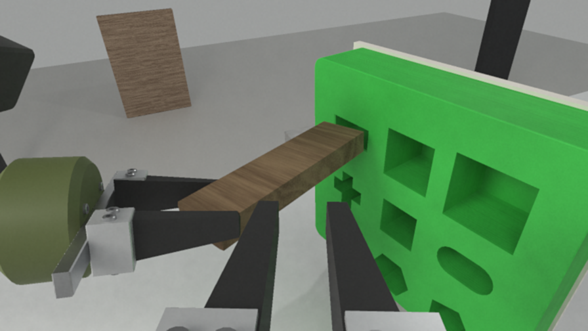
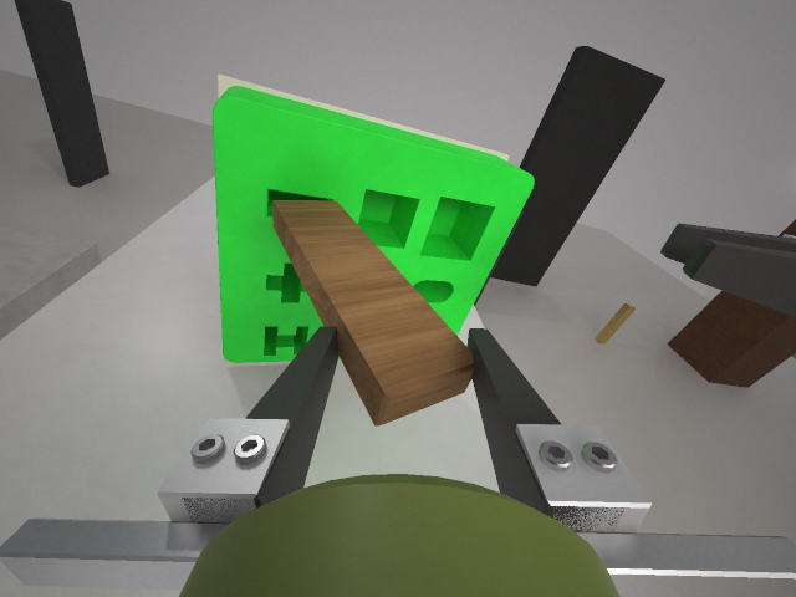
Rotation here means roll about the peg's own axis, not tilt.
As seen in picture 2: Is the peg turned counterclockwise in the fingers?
No
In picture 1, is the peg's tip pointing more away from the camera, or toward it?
Away
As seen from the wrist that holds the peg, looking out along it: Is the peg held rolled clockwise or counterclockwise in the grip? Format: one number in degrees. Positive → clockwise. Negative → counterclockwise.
+14
